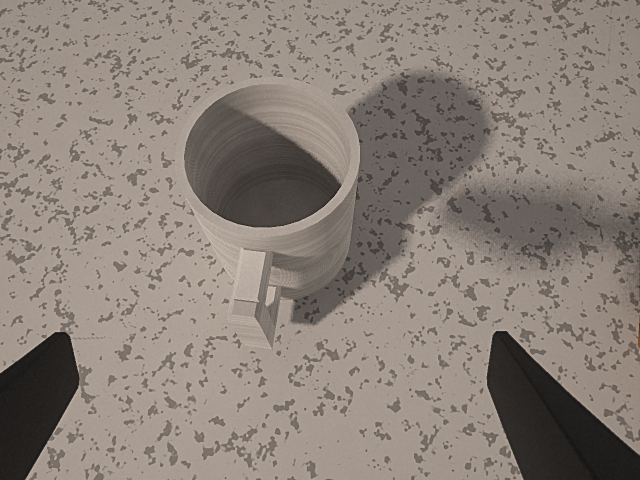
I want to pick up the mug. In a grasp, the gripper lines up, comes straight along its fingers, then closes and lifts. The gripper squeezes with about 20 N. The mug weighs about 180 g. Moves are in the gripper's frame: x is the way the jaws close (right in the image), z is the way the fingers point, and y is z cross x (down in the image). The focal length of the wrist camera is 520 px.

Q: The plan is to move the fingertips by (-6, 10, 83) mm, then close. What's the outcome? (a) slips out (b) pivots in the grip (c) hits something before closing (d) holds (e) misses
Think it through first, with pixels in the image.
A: Open fingertips: (159, 250) and (408, 250)
Their height above the table: 62 mm
Way in: clear.
The fingers overlap it by 20 mm from their tips.
Width at the pads: 29 mm
Once gripped, the pads press on it head-on.
Weight: about 180 g
Center of mass: (275, 218)
The pads can hold that.
Answer: d

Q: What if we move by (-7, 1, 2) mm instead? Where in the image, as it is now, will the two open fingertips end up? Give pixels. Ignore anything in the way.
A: (52, 355) and (458, 354)
